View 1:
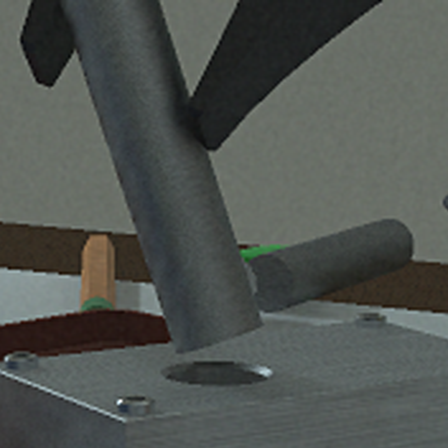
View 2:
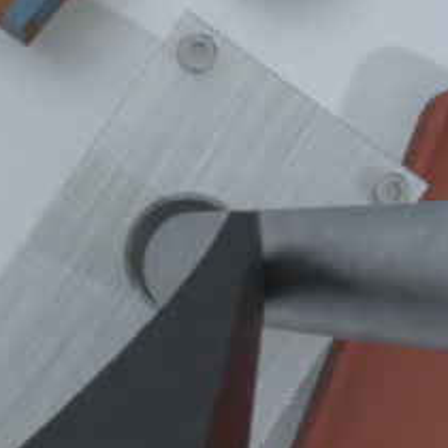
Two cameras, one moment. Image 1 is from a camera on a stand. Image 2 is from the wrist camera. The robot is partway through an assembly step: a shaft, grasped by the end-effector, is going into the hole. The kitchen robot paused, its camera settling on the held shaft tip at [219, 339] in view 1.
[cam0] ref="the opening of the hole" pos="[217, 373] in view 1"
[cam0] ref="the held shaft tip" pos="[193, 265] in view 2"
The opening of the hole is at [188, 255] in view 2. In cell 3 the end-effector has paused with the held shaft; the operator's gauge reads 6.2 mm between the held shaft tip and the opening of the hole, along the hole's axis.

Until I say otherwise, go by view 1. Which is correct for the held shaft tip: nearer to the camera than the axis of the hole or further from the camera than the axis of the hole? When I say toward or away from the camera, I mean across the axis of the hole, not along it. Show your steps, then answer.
Tip at [219, 339], hole at [217, 373]
Gap along the axis ≈ 6.2 mm
Pushed straight in, it lands at [219, 371]
Its miss has a component of 1.5 px further from the camera
Scale that way ≈ 1.12 px/mm
Offset = 1.5 / 1.12 = 1.3 mm
So: Further

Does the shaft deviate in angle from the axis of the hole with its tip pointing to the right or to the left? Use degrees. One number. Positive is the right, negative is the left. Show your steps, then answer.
Tip at [219, 339]
50 mm back along its center line: [135, 80]
If it were straight, that would be at [222, 67]
The difference has a component of 87.7 px to the left
At about 5.44 px/mm, that's 87.7 / 5.44 = 16.1 mm
Its tail end leans asin(16.1 / 50) = 19° that way, so its tip points to the right
So: 19

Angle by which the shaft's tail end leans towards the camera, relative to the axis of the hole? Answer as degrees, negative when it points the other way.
-7

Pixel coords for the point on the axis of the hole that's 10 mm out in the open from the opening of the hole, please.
[217, 321]

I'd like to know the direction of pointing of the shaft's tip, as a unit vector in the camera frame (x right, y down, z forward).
[0.31, 0.92, 0.23]

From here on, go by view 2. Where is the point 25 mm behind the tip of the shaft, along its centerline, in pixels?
[270, 268]

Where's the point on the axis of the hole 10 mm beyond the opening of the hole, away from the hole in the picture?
[195, 257]

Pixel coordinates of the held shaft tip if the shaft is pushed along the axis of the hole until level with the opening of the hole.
[189, 263]

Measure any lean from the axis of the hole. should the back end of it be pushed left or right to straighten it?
left

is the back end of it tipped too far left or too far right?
right
